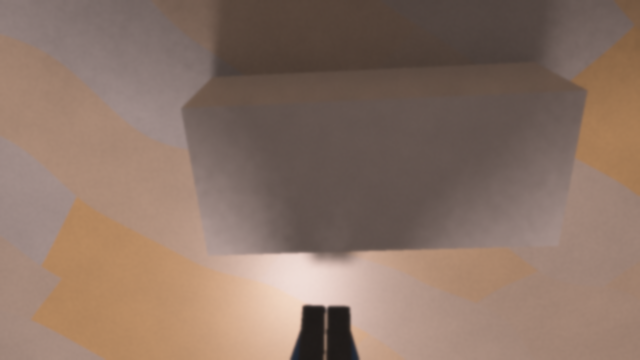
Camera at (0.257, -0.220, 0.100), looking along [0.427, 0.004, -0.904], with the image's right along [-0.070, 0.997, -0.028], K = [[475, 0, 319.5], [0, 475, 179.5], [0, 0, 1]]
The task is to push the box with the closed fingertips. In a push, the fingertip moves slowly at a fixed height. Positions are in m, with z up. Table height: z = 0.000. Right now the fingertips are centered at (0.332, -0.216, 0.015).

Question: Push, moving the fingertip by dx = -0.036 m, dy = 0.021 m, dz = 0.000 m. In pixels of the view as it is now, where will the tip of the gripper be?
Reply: (444, 186)

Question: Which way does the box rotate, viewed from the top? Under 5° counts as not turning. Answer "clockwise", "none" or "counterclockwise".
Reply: counterclockwise

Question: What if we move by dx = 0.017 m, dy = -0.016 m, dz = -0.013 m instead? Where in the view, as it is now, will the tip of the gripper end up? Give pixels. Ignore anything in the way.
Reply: (262, 331)
